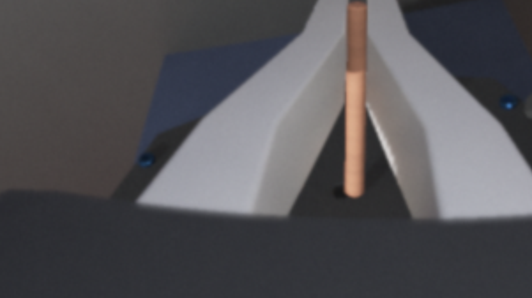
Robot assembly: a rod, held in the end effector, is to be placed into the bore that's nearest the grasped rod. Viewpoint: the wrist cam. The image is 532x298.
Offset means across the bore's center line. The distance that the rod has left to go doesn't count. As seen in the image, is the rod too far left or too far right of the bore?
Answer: Too far right
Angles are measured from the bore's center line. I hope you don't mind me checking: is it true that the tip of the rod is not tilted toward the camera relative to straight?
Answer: No
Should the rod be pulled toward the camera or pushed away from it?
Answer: pushed
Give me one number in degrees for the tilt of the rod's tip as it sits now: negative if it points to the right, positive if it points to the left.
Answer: +13°
